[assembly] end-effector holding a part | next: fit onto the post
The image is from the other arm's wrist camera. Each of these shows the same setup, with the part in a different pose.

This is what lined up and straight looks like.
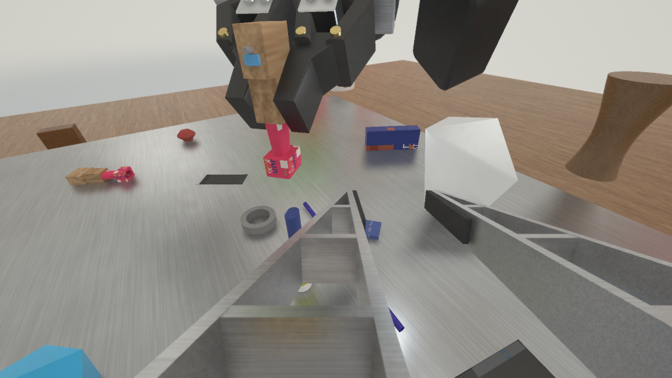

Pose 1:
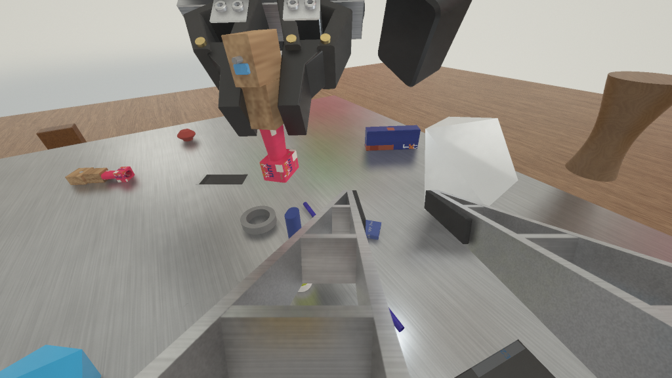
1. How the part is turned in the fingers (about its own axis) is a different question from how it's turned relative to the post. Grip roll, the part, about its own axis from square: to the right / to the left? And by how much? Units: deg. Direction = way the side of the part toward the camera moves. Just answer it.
left, 17°
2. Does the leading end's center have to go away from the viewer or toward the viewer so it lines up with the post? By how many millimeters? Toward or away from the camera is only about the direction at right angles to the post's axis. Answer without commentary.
toward, 2 mm
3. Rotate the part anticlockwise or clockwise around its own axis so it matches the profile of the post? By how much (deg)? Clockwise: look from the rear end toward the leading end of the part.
anticlockwise, 2°
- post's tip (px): [291, 212]
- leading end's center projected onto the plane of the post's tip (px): [288, 211]
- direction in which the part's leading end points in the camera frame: [0.07, 0.81, 0.58]

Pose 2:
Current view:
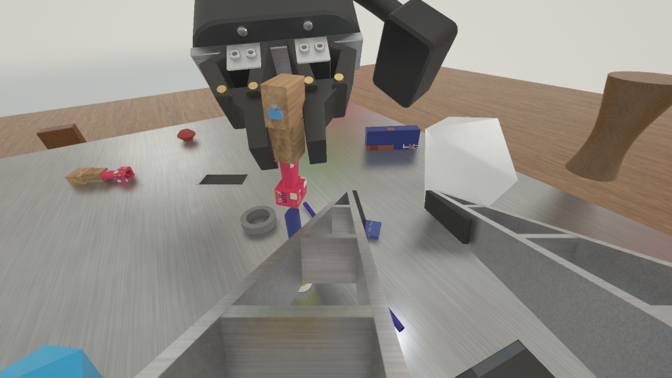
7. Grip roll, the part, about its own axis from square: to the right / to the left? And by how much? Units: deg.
left, 21°
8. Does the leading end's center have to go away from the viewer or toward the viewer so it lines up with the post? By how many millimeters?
toward, 3 mm
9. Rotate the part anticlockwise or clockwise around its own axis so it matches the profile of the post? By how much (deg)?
clockwise, 2°
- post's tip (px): [291, 212]
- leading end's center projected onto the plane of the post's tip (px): [293, 209]
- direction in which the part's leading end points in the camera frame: [-0.05, 0.80, 0.60]

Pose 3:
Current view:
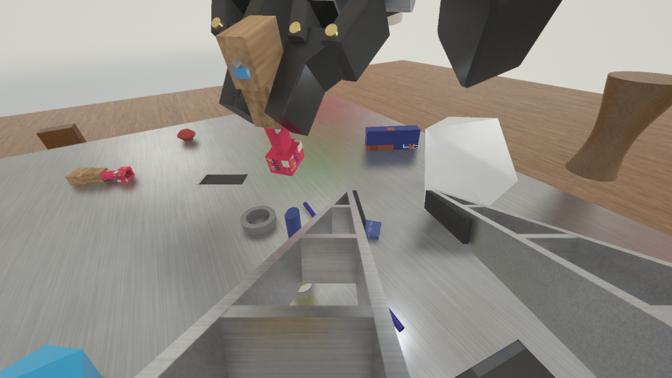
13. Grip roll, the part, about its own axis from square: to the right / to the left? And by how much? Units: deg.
right, 7°
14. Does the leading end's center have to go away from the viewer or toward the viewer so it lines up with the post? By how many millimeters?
toward, 4 mm
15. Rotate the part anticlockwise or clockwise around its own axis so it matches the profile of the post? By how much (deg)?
anticlockwise, 4°
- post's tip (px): [291, 212]
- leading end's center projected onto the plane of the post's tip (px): [294, 208]
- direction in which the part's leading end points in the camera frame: [0.08, 0.65, 0.75]

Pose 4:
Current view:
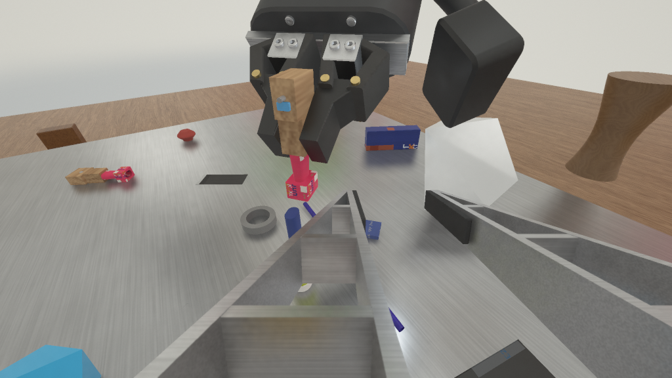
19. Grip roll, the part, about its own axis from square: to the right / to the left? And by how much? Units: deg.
0°
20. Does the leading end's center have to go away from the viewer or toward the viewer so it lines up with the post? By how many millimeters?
toward, 5 mm
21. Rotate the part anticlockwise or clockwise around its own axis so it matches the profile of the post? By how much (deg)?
anticlockwise, 2°
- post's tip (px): [291, 212]
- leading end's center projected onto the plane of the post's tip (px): [304, 205]
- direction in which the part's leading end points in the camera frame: [0.00, 0.81, 0.59]

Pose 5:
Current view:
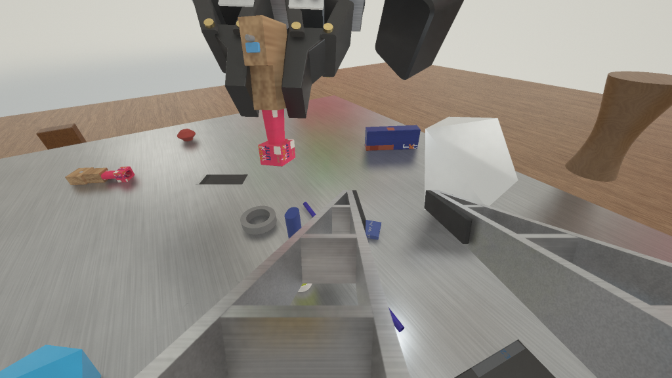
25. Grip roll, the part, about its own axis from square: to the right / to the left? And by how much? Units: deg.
left, 17°
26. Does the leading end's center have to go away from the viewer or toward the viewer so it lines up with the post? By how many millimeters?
toward, 9 mm
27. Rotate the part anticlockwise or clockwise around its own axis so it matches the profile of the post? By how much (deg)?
anticlockwise, 1°
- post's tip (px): [291, 212]
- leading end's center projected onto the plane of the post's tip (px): [286, 204]
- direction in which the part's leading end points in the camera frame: [0.01, 0.91, 0.42]

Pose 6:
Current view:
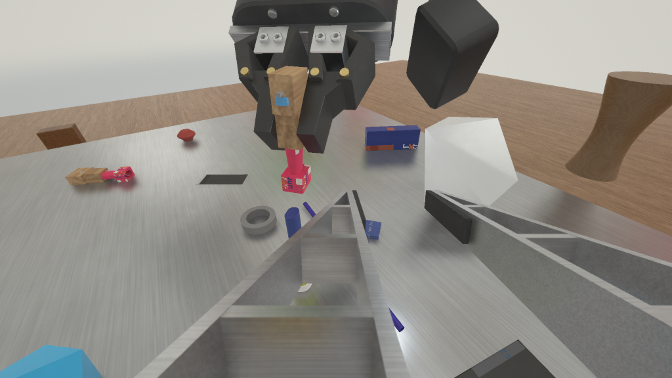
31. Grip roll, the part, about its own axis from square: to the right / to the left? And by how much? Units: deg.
0°
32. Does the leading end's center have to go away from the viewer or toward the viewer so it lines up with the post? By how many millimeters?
toward, 14 mm
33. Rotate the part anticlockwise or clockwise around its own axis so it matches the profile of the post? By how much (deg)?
clockwise, 3°
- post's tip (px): [291, 212]
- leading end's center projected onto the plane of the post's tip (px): [299, 198]
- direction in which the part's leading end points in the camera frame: [-0.02, 0.82, 0.58]

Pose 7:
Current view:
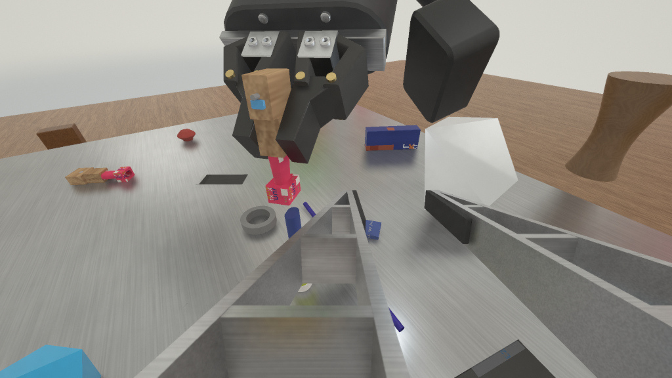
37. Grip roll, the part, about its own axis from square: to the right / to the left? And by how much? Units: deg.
0°
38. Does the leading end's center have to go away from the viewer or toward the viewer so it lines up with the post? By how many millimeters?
toward, 1 mm
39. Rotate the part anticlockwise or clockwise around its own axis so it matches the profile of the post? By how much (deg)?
0°
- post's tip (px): [291, 212]
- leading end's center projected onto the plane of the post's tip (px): [287, 211]
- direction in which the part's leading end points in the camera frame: [0.02, 0.84, 0.54]
